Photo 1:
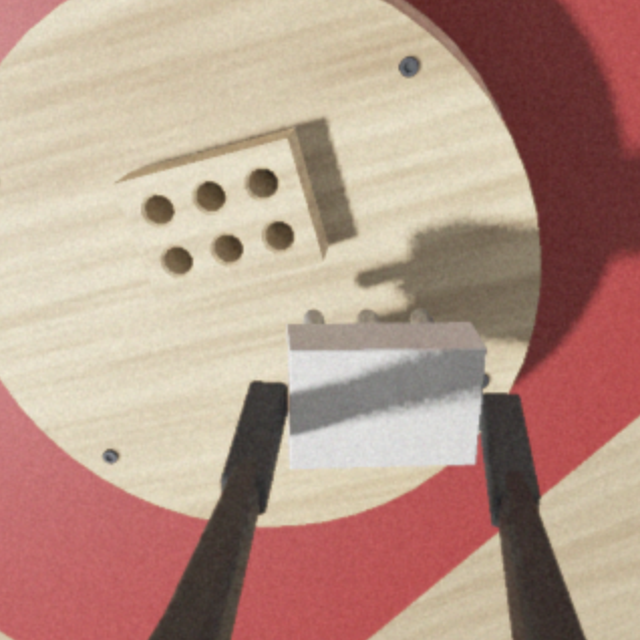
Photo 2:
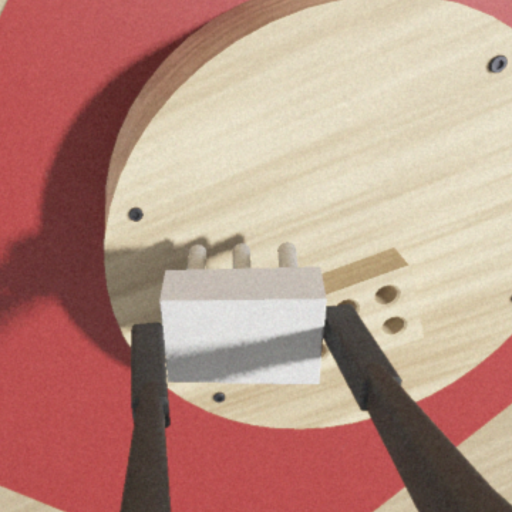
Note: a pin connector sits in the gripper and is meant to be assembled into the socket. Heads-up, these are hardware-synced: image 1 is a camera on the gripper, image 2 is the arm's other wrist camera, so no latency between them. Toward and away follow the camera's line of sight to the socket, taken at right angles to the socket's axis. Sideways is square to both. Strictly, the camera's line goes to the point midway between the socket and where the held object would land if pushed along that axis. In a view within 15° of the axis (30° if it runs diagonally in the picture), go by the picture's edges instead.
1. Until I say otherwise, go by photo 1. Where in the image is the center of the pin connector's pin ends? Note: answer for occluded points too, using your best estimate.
[366, 343]

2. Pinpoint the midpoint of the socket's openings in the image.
[219, 223]

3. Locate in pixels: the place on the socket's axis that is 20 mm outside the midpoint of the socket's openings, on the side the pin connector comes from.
[197, 252]

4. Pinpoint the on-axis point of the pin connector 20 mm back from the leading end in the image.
[377, 379]

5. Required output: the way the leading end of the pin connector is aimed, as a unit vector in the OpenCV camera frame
[-0.11, -0.42, 0.90]

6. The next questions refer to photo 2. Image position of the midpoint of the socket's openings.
[350, 325]

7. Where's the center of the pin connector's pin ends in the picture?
[241, 269]

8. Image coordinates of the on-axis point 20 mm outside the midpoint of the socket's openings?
[373, 365]

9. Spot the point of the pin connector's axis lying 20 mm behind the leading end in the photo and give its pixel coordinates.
[241, 310]

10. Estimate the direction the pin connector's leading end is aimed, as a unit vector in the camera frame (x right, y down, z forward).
[0.16, -0.60, 0.78]

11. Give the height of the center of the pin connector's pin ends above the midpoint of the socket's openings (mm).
2.9 mm

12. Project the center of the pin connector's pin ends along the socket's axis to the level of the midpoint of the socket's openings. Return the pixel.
[240, 264]

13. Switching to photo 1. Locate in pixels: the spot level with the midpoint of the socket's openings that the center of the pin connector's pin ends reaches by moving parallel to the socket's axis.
[367, 338]

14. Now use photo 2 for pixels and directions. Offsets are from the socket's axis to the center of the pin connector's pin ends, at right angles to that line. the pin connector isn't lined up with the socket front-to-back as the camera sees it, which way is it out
forward, toward the camera

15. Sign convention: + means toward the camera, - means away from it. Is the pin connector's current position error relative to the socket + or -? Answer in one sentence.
The error is +.

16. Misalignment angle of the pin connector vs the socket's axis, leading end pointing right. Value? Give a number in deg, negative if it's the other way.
10

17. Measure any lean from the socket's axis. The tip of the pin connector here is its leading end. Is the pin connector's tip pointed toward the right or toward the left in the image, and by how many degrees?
Toward the right, 10°

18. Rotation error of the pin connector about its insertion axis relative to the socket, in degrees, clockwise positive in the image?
+17

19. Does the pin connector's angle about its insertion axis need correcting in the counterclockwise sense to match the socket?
Yes.
